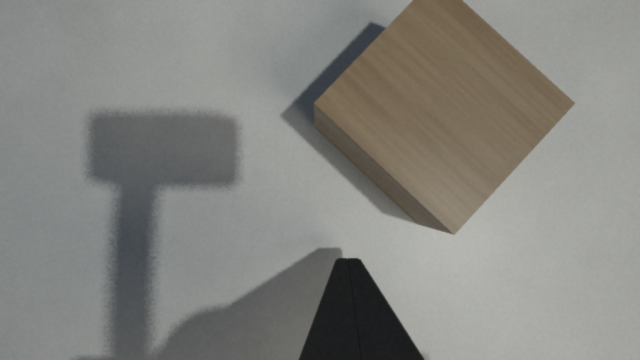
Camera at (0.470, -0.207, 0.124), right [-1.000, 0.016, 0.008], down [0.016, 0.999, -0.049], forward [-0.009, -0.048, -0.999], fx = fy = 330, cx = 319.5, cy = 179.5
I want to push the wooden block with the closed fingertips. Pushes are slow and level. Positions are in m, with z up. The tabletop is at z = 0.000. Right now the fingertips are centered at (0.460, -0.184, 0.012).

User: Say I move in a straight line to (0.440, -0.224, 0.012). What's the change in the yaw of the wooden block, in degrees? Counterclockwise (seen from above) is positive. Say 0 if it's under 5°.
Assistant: 0

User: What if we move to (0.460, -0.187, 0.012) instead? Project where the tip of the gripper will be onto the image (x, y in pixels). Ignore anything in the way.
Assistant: (347, 255)

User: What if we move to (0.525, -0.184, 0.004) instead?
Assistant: (165, 262)

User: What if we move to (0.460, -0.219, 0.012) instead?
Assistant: (345, 160)
